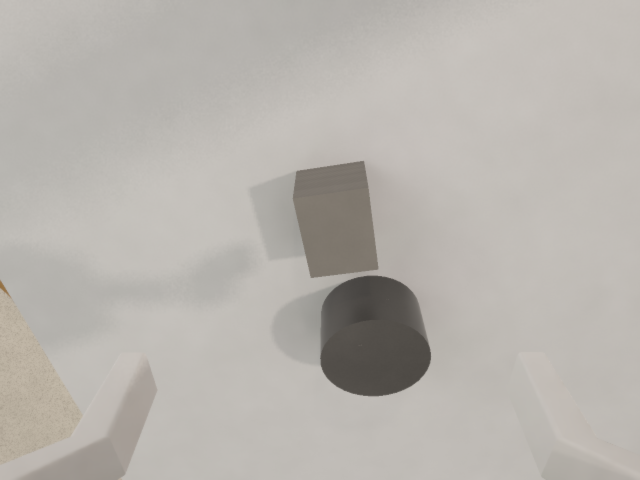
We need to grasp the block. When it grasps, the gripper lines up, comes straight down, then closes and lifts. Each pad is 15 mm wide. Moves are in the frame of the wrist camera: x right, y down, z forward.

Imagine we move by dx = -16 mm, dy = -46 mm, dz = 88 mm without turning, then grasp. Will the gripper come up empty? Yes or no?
No

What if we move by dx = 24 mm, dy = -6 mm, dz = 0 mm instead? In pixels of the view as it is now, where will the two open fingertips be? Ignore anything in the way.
(242, 351) and (604, 351)

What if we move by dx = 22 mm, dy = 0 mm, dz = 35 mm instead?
(253, 342) and (533, 342)

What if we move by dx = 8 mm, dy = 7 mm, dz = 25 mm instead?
(205, 371) and (505, 371)

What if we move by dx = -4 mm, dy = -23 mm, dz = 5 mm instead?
(144, 285) and (489, 284)
